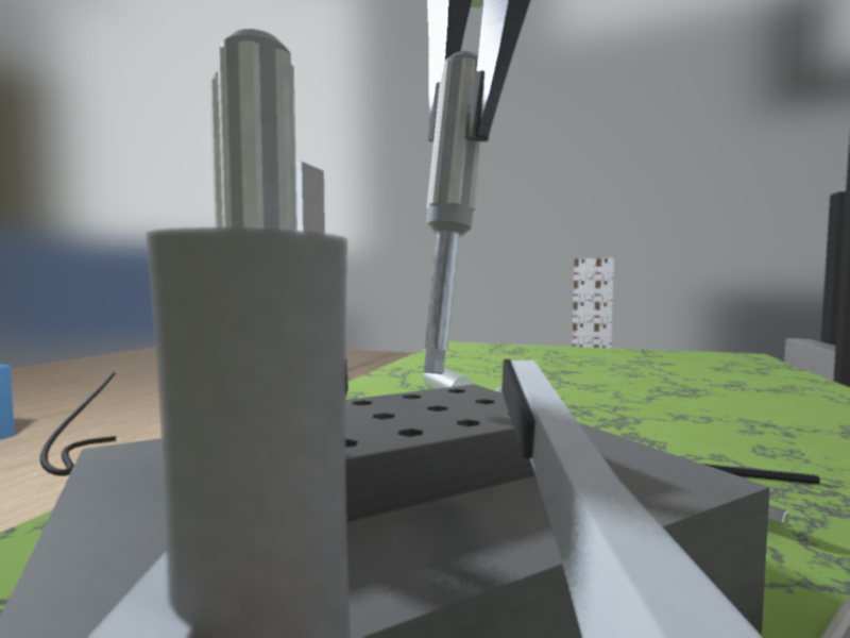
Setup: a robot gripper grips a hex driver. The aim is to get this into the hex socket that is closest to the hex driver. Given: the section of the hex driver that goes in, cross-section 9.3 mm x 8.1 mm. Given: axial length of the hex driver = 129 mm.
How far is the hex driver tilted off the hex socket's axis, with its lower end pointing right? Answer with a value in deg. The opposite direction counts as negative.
-6

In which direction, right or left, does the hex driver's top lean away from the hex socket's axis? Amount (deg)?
Right, 6 deg

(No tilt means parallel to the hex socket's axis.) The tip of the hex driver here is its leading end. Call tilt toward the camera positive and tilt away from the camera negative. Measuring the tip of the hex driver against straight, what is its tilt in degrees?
+7°

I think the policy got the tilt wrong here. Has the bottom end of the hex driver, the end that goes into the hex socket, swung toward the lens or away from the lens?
toward
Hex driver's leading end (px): (433, 373)
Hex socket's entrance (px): (437, 408)
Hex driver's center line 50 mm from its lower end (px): (446, 250)
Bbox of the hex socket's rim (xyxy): [426, 405, 447, 411]
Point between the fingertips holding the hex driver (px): (455, 141)
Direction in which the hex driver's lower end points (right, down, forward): [-0.10, 0.99, -0.04]
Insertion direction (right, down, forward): [0.00, 1.00, 0.08]
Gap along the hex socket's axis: 14.6 mm
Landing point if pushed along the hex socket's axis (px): (433, 409)
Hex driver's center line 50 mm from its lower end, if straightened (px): (433, 248)
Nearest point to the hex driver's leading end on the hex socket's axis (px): (437, 373)
